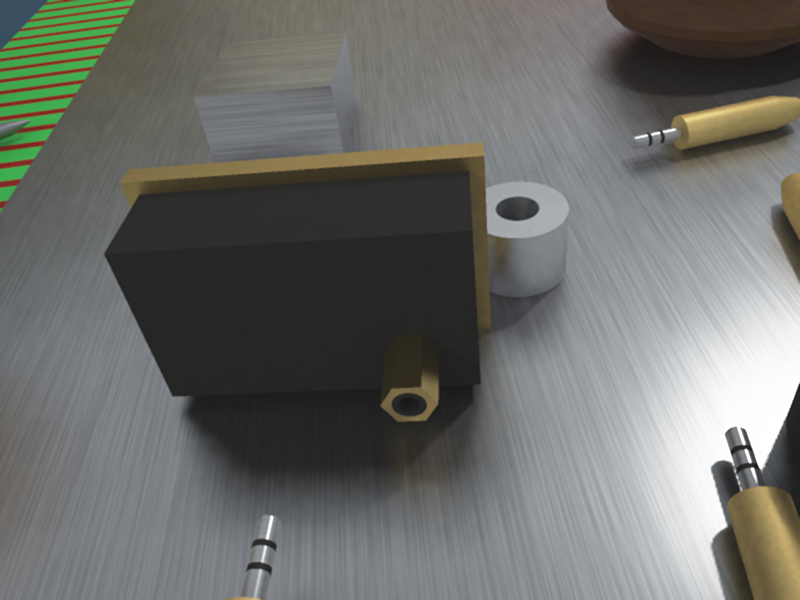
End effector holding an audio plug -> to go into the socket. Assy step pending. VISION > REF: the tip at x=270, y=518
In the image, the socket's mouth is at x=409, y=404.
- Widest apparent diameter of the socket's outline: 23 px
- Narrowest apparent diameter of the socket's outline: 15 px
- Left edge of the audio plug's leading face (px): x=262, y=517
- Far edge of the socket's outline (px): x=407, y=412
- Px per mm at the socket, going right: 5.8
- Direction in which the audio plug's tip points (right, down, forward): [0.06, -0.67, 0.74]
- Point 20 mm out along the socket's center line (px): x=404, y=507
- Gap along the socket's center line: 22.4 mm
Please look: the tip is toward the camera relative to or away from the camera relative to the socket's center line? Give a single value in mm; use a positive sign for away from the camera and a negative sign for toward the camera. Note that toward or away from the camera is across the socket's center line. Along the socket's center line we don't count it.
3.2
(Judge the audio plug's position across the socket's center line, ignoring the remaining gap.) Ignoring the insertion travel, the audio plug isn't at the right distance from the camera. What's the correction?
Bring it closer to the camera.
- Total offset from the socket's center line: 19.8 mm
